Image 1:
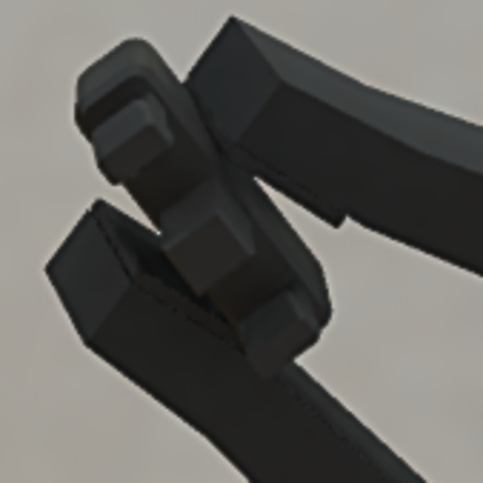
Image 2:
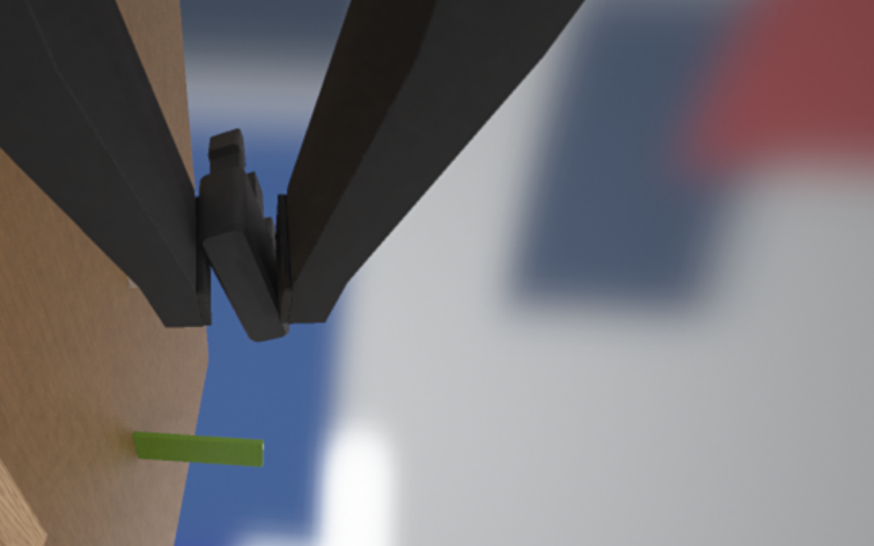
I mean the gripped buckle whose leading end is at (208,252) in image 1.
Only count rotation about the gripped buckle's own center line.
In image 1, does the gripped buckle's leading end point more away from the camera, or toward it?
Toward
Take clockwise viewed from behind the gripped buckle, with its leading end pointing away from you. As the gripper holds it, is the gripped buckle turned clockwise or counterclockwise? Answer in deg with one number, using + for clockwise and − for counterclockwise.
-17
